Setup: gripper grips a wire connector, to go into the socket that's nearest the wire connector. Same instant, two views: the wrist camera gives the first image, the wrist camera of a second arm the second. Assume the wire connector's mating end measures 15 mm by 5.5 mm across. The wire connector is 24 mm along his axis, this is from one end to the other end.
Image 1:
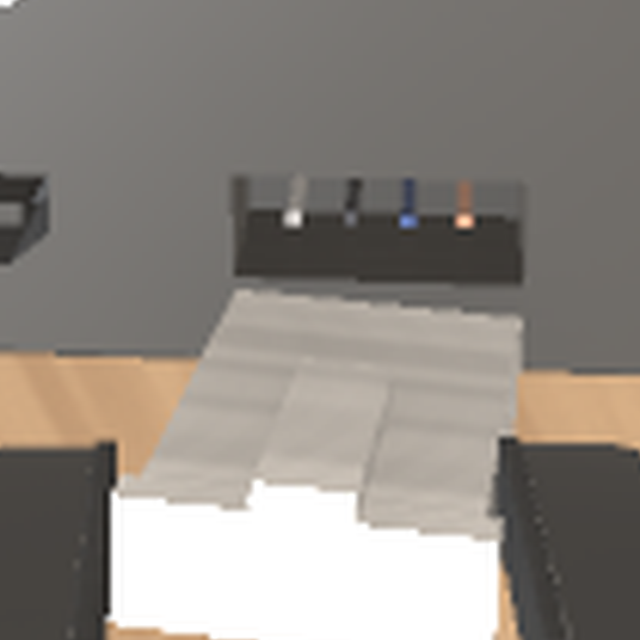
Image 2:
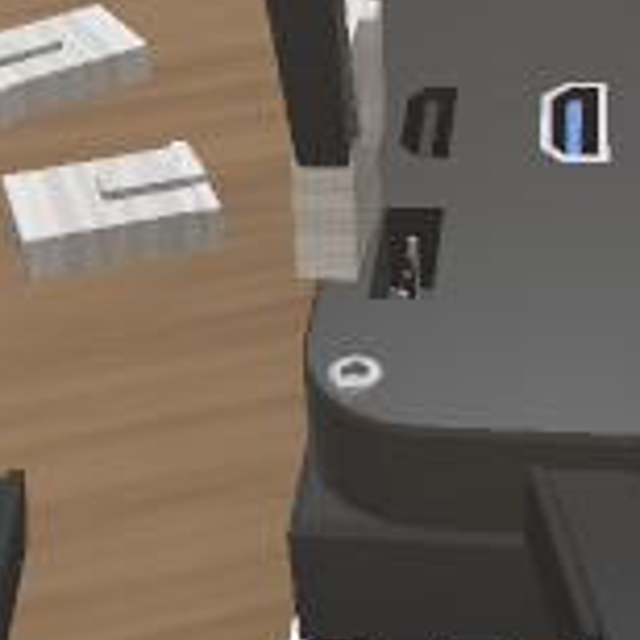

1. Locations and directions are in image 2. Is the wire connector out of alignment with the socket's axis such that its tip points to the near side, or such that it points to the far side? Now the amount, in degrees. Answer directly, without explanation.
Near side, 5.5°
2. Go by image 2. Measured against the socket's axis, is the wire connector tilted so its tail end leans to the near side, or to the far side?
Far side
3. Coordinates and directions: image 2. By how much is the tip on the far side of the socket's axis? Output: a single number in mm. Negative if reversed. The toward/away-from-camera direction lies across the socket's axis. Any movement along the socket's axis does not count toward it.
0.9
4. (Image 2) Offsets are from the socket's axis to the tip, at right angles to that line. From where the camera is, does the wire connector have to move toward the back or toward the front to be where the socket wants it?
front
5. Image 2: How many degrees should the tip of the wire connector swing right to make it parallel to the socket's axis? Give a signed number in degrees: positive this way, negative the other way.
2.1
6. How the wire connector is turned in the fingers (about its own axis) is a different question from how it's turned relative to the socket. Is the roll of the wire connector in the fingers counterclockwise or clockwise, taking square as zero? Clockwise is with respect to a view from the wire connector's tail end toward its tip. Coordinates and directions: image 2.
Clockwise
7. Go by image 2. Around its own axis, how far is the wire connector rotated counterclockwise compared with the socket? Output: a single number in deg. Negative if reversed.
-1.8
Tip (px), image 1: (376, 350)
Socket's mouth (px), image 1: (378, 230)
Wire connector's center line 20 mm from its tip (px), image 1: (314, 537)
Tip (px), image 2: (340, 242)
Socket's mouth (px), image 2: (407, 252)
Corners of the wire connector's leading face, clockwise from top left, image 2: (324, 205), (379, 208), (356, 283), (297, 280)
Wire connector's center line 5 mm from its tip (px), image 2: (338, 195)
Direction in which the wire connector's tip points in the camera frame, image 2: [0.06, 0.92, 0.40]
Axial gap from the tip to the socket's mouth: 0.9 mm
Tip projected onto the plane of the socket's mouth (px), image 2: (340, 250)
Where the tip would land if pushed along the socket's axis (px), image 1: (376, 342)
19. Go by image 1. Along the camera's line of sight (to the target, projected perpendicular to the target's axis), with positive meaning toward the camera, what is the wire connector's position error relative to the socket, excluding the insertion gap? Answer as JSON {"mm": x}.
{"mm": -6.3}
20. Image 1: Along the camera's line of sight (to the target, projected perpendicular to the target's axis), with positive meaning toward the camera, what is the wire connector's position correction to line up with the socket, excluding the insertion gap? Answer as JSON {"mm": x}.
{"mm": 6.3}
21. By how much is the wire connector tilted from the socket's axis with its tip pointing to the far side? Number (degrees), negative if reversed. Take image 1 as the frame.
0.9
